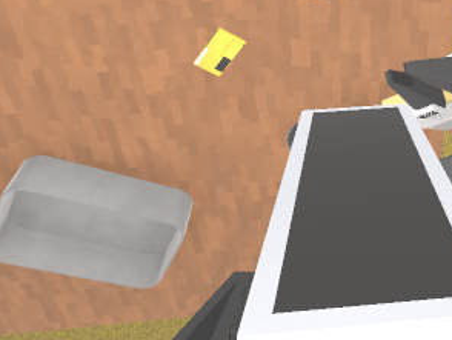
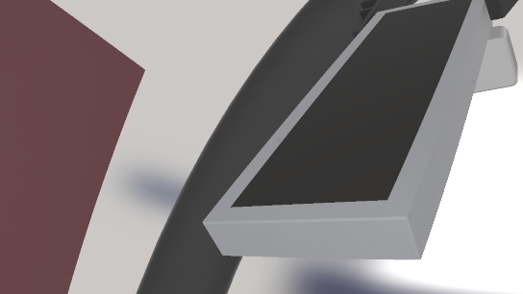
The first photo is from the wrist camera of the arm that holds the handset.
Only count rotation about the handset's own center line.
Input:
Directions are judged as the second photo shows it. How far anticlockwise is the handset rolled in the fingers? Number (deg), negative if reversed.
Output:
-2
